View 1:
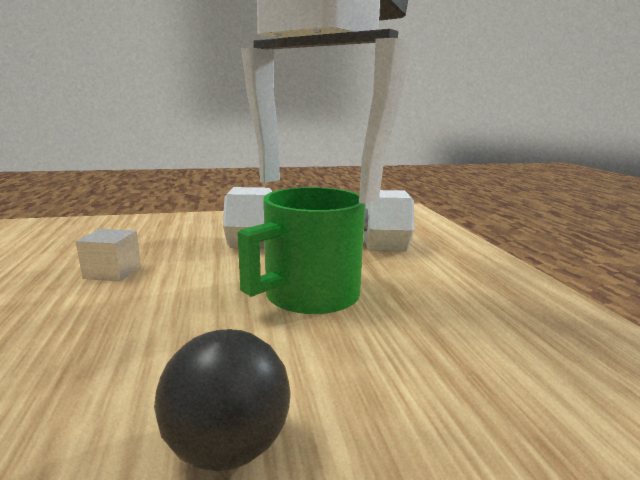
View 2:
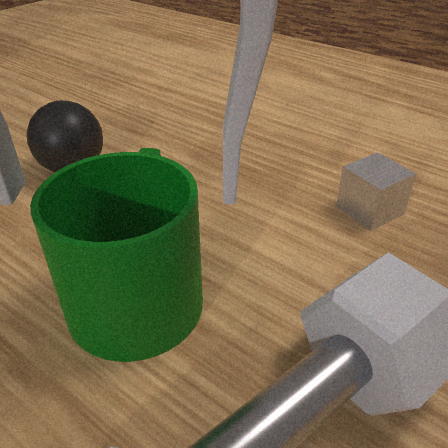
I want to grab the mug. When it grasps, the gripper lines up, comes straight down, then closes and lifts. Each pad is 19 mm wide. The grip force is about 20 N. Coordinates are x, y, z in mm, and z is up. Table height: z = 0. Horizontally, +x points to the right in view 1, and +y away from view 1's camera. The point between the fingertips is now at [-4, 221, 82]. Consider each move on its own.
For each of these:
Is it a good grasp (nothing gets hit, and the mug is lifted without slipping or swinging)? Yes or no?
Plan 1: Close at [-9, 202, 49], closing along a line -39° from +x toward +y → Yes
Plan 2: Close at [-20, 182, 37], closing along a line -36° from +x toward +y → Yes
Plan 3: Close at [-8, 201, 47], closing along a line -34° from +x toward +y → Yes
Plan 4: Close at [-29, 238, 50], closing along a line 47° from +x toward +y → No
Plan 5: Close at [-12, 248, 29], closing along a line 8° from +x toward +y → No
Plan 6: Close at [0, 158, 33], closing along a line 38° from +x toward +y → No
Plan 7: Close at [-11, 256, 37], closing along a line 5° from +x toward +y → No
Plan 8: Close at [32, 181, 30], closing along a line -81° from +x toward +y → No
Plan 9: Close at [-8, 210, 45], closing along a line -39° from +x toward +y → Yes
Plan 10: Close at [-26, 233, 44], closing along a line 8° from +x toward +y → No
